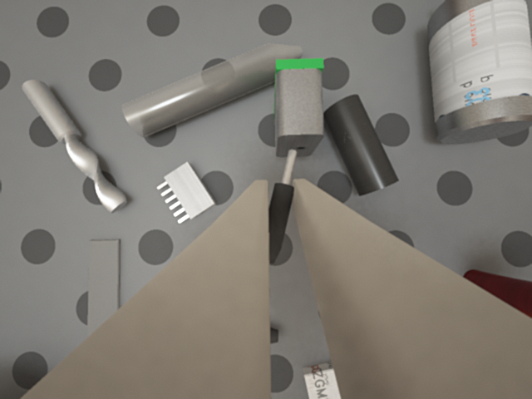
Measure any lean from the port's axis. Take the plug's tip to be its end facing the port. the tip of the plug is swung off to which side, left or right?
right
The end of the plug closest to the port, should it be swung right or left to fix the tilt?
It should be swung left.
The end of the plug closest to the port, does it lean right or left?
It leans right.
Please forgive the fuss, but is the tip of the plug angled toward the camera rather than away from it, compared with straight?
No
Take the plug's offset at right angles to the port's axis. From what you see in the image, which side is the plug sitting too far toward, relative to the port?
The left
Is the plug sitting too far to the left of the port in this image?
Yes
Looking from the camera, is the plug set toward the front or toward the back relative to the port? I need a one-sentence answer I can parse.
It is set toward the front.
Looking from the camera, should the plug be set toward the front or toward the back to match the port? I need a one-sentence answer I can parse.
It should be set toward the back.
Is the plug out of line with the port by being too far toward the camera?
Yes
